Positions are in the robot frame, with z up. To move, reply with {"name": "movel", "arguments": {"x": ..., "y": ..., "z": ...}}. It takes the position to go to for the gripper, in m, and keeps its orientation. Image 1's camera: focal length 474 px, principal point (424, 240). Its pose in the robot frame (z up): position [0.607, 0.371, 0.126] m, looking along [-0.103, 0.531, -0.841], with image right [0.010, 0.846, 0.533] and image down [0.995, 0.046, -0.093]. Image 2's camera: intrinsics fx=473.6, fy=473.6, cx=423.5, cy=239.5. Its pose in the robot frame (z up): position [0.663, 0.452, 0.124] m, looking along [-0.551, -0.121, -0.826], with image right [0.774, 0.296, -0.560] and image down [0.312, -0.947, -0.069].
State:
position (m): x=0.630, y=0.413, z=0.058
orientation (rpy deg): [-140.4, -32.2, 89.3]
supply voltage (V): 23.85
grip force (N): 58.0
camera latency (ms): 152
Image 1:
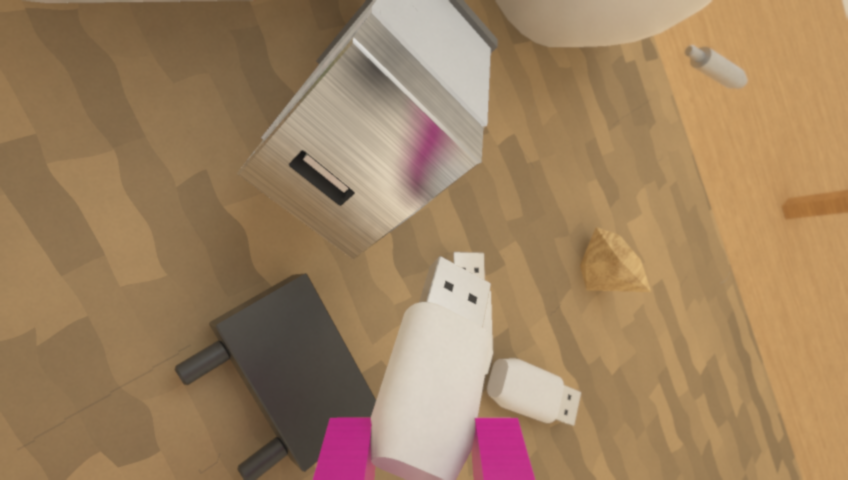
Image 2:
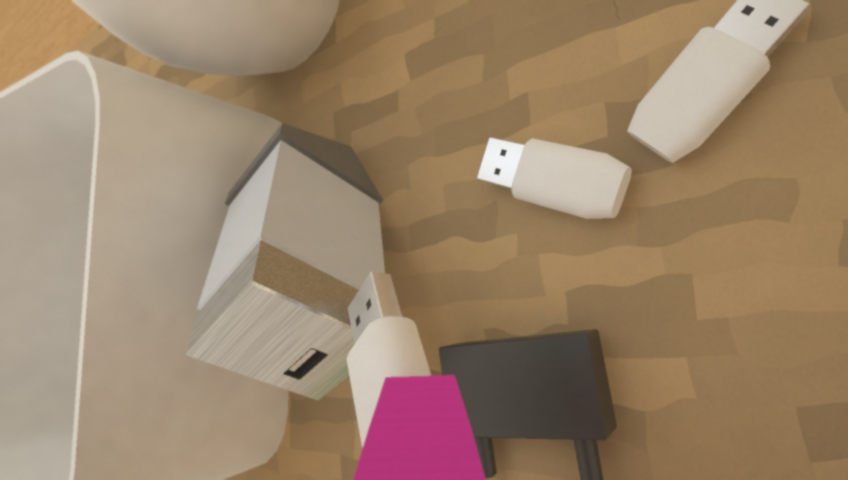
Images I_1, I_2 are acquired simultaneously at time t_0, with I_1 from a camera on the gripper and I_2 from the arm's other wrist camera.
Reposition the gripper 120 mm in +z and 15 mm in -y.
{"name": "movel", "arguments": {"x": 0.630, "y": 0.398, "z": 0.178}}

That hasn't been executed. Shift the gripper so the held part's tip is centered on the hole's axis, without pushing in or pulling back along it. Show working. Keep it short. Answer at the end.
Now at x=0.630, y=0.413, z=0.058
Move by x=-0.015, y=-0.028, z=-0.005
x: 0.630 - 0.015 = 0.615
y: 0.413 - 0.028 = 0.385
z: 0.058 - 0.005 = 0.053
Answer: {"name": "movel", "arguments": {"x": 0.615, "y": 0.385, "z": 0.053}}
